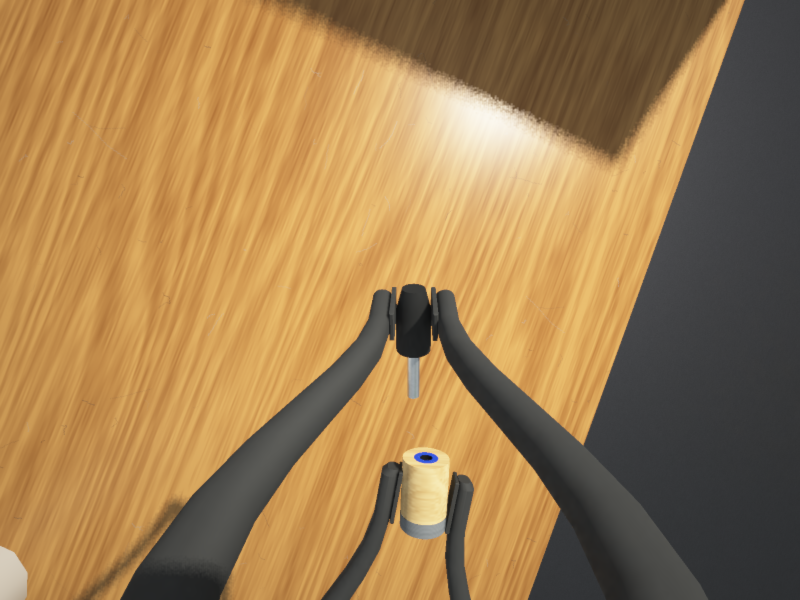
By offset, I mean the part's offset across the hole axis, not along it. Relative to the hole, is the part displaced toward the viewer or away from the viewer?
Toward the viewer
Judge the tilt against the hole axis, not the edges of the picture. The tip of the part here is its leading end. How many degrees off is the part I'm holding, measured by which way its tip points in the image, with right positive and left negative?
2°
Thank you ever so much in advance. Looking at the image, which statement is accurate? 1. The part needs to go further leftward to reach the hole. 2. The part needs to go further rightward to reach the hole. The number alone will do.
2
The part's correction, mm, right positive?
5.3 mm
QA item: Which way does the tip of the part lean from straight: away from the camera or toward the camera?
The tip leans 19° away from the camera.
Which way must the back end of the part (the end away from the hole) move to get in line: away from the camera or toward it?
Away from the camera
